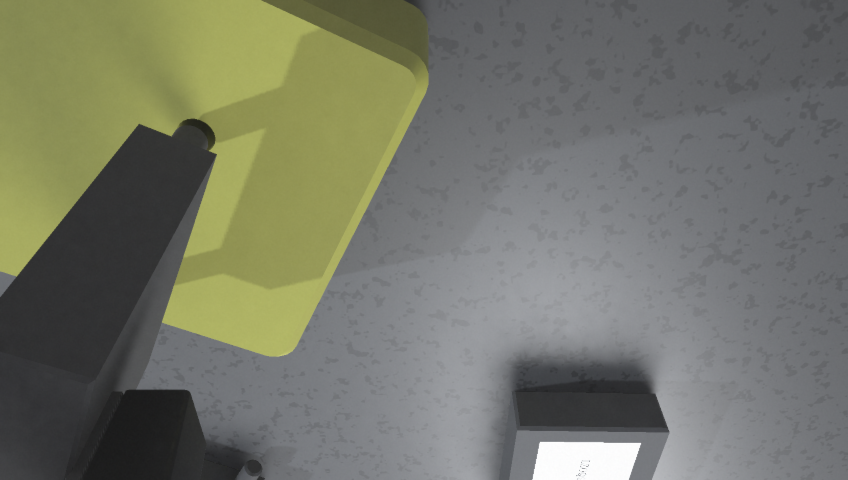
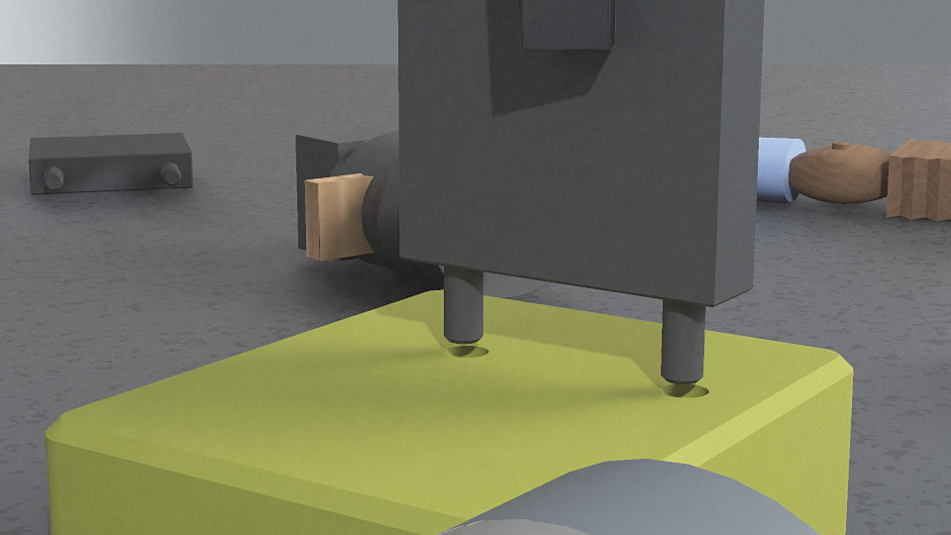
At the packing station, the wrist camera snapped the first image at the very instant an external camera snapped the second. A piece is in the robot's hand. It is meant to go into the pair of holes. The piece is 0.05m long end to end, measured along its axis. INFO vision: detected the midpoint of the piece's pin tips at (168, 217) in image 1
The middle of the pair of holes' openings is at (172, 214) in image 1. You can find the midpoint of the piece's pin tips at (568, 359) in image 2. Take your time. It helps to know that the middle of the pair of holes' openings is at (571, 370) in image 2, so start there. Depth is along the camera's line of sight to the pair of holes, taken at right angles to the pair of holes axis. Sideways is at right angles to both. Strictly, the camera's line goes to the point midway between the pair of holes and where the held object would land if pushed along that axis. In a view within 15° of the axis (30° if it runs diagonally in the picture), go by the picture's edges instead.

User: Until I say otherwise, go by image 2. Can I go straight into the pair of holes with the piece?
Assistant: Yes. It's lined up and straight, so guide it straight in.
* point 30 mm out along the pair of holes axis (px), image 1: (96, 346)
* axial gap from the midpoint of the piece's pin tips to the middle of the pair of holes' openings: 1.4 mm
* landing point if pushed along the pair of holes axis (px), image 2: (568, 370)
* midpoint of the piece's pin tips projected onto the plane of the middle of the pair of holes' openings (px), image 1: (171, 212)
